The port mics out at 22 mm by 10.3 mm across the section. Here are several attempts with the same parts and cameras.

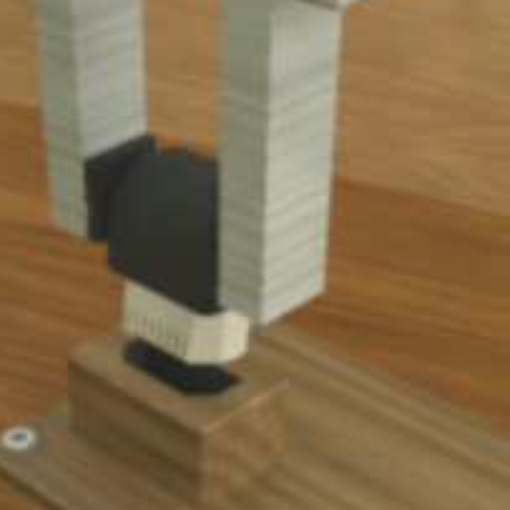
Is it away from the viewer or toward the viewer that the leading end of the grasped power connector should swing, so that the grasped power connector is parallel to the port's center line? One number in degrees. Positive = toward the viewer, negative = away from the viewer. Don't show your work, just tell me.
-5

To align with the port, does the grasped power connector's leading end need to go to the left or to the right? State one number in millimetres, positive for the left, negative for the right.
0

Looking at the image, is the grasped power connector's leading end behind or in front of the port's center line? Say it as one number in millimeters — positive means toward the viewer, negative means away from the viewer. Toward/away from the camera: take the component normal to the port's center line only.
0
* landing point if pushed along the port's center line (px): (175, 365)
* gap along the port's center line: 5 mm

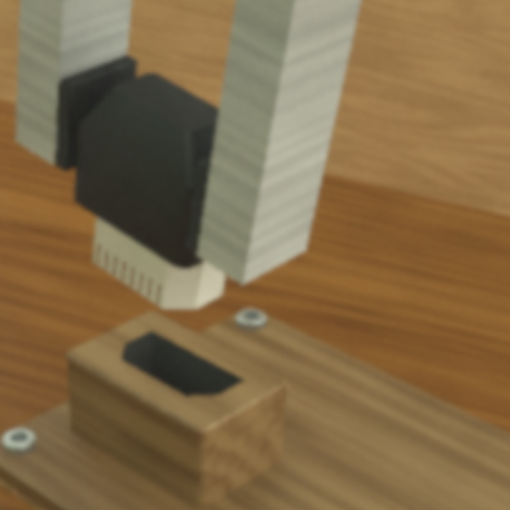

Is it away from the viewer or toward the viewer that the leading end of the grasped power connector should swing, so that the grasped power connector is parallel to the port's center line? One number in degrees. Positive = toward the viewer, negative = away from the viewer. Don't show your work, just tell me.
6

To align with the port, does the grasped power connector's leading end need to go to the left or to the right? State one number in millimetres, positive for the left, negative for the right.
-4

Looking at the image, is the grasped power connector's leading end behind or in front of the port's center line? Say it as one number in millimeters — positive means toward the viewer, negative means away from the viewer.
4
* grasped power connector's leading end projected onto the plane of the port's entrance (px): (149, 378)
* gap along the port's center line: 19 mm
